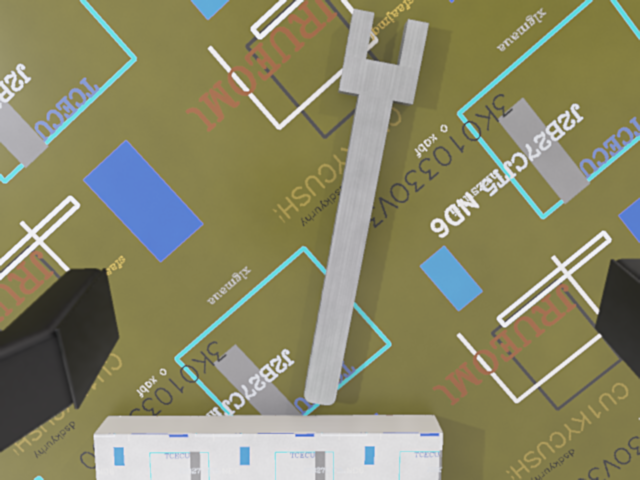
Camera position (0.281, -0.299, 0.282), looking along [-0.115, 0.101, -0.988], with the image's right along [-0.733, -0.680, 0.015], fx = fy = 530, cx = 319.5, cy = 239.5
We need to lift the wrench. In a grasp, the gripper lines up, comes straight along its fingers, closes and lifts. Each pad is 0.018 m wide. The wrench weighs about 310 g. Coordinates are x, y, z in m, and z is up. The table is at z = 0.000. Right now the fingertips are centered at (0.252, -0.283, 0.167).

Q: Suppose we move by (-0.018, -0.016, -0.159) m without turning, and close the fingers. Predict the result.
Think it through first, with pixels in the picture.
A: Open fingertips: (273, 220) and (483, 217)
Their height above the table: 0.009 m
Way in: clear.
The fingers overlap it by 0.004 m from their tips.
Width at the pads: 0.017 m
Once gripped, the pads press on it about 10° from head-on.
Weight: about 310 g
Center of mass: (355, 201)
The pads can hold that.
Answer: It's held firmly, and lifts cleanly.

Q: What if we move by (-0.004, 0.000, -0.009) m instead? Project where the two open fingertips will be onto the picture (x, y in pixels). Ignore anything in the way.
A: (139, 304) and (592, 295)

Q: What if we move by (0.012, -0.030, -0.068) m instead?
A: (217, 163) and (536, 158)
